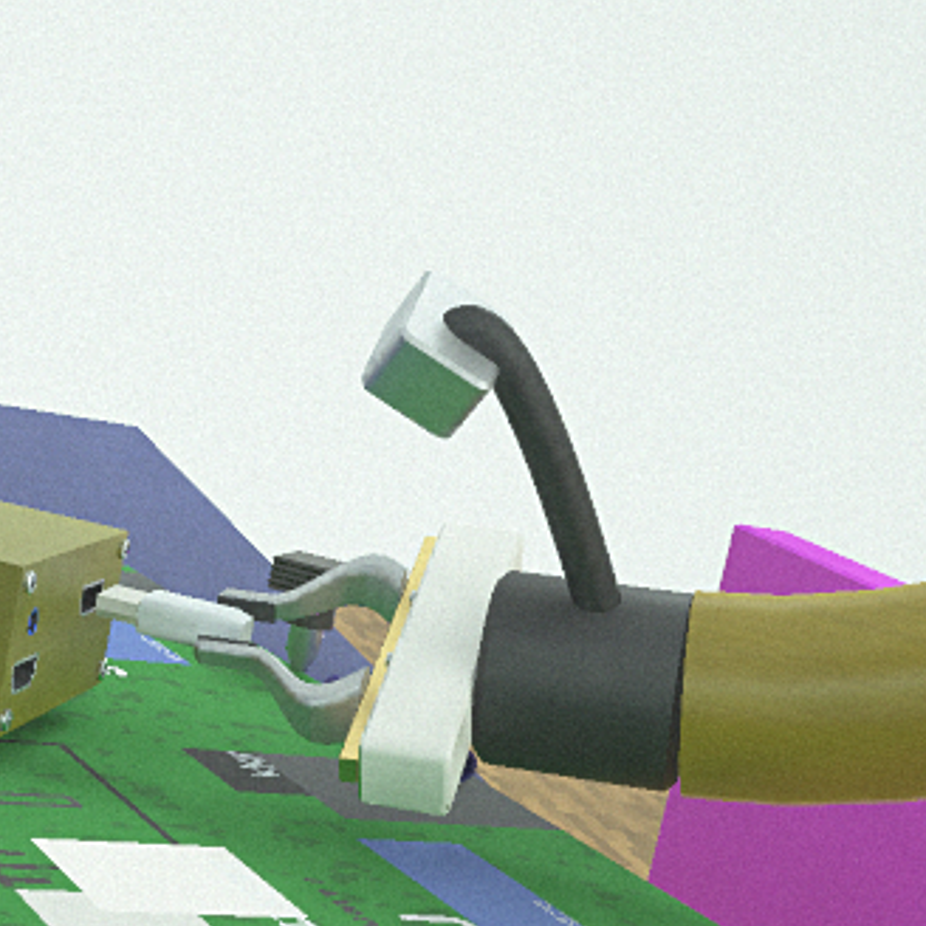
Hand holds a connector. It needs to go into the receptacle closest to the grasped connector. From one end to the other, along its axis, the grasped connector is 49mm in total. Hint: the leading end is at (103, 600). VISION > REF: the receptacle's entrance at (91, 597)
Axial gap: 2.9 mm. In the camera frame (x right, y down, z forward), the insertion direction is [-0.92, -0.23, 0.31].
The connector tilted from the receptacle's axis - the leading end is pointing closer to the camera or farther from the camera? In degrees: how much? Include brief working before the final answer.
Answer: If it were straight, the connector would be seen about 74° from end-on
It's seen about 74° from end-on
Its rear end leans 74 - 74 = 0°
=> 0°
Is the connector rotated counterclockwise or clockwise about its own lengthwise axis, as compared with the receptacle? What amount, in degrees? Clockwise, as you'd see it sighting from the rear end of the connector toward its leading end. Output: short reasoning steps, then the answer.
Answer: Across its leading end, its midline runs from (102, 611) to (105, 589)
Matched to the receptacle, that would run from (101, 611) to (106, 589)
So it's rolled about 2° counterclockwise
=> Counterclockwise, 2°
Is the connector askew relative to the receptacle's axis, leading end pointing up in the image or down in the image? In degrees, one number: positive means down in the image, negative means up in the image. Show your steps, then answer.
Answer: Leading end at (103, 600)
30 mm back along its center line: (190, 621)
If it were straight, that would be at (190, 621)
The difference has a component of 0.0 px down in the image
At about 3.1 px/mm, that's 0.0 / 3.1 = 0.0 mm
Its rear end leans asin(0.0 / 30) = 0° that way
=> 0
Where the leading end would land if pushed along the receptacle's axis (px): (95, 598)
